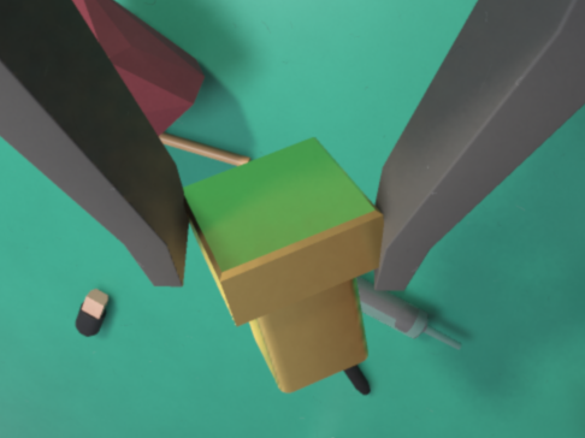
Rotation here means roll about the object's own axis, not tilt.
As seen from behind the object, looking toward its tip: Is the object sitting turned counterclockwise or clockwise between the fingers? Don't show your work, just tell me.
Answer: Counterclockwise
